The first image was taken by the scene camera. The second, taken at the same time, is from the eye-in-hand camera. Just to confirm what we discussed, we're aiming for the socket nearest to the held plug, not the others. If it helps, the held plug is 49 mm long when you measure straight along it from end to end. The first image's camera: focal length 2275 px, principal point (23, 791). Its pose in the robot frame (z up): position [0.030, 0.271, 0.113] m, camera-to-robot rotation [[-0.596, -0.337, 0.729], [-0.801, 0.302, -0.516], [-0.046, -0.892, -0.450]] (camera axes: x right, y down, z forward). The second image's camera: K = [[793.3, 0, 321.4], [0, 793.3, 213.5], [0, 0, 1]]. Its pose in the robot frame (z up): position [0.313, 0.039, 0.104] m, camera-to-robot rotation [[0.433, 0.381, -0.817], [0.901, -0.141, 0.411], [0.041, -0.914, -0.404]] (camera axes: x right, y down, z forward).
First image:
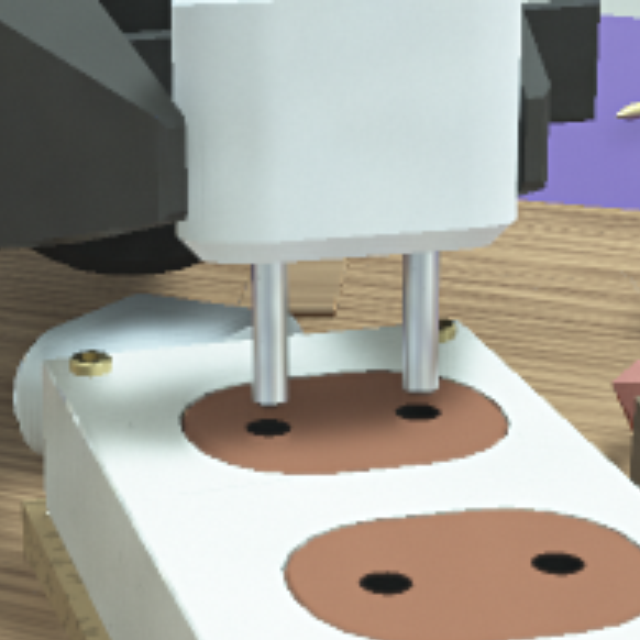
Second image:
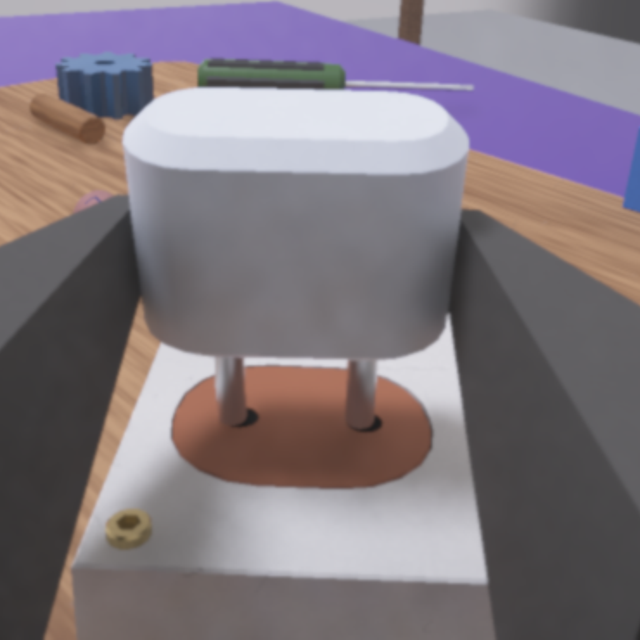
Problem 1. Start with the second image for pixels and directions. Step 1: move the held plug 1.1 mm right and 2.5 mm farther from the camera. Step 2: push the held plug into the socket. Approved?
No. Swing the held plug's back end 11 degrees farther from the camera, pivoting on its tip. Then make that move, and push it straight in.
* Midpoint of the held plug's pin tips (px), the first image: (345, 398)
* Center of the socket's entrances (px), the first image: (343, 419)
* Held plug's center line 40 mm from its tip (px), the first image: (346, 56)
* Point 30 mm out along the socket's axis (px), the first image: (353, 175)
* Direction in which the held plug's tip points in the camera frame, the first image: [0.05, 0.94, 0.34]
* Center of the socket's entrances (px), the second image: (302, 419)
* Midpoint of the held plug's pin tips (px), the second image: (295, 418)
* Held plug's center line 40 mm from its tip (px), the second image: (296, 183)
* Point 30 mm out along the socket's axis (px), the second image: (309, 237)
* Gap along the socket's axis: 1.8 mm
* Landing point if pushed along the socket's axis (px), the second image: (295, 428)
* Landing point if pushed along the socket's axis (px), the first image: (345, 411)
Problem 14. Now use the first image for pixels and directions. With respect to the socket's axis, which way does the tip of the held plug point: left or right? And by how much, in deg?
Right, 2 degrees
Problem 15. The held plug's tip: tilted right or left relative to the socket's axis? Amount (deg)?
Right, 2 degrees
